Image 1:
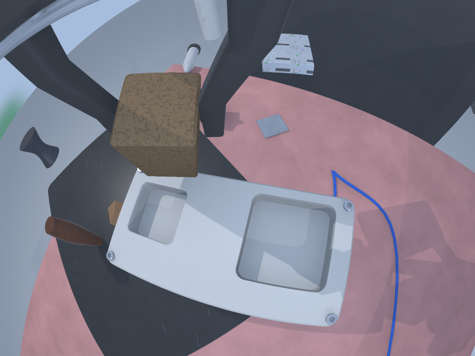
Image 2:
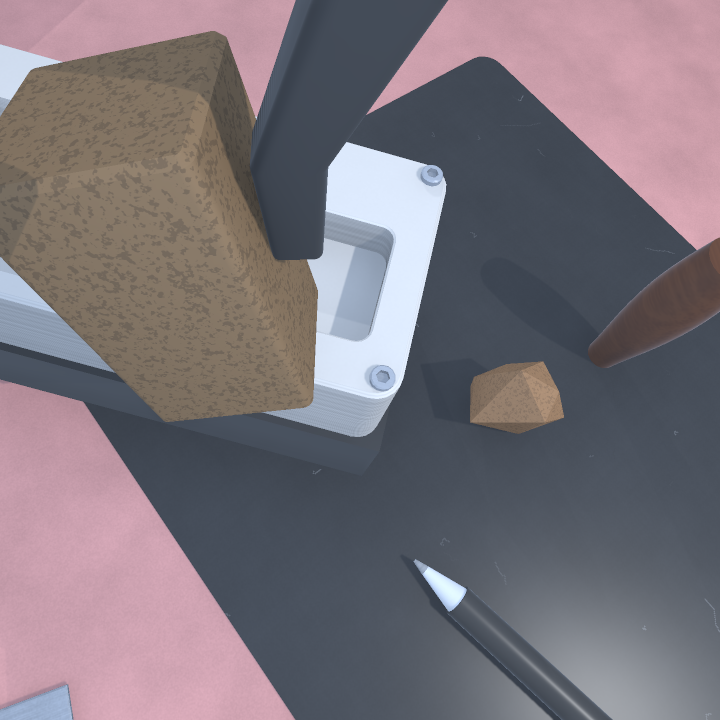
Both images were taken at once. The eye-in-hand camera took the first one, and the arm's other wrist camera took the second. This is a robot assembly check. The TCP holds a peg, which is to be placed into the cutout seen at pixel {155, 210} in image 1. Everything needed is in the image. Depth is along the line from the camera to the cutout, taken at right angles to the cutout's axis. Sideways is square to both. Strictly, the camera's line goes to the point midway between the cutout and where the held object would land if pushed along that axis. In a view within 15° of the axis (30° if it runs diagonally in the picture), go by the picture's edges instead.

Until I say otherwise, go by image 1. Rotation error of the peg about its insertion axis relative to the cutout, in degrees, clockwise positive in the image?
-15
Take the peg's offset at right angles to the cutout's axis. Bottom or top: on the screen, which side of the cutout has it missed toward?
top
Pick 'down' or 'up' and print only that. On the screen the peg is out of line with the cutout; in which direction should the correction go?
down
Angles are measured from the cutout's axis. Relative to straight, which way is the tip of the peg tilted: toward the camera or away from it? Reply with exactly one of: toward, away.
away
